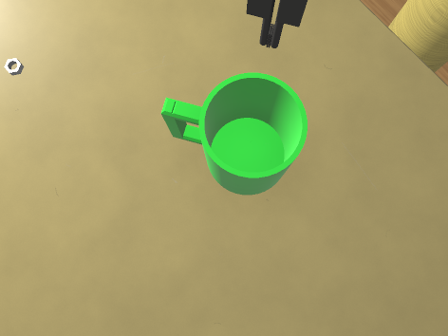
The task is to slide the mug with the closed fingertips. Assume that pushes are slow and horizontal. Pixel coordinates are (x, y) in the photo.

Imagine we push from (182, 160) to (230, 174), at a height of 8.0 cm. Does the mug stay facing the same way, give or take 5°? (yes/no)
no
